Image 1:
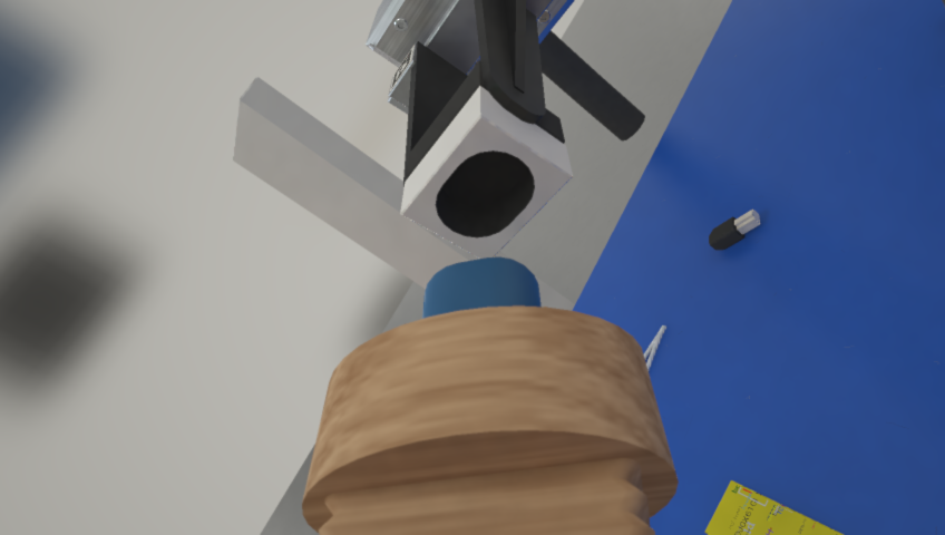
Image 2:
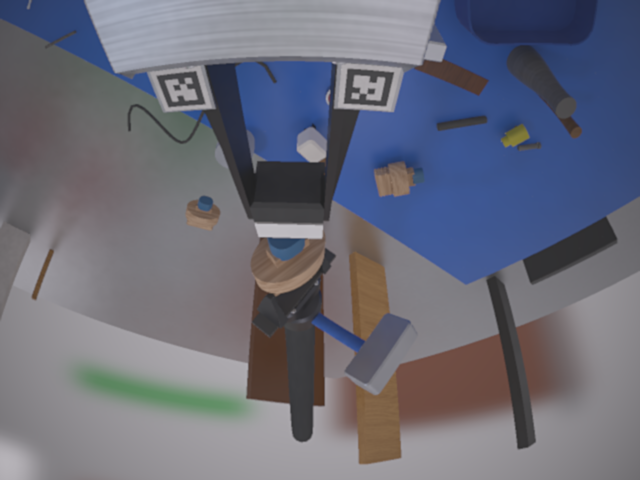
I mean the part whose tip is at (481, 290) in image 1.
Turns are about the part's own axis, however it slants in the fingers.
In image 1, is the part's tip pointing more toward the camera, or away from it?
Away
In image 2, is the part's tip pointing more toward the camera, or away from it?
Toward
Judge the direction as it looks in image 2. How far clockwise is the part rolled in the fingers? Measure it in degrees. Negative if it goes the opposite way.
+13
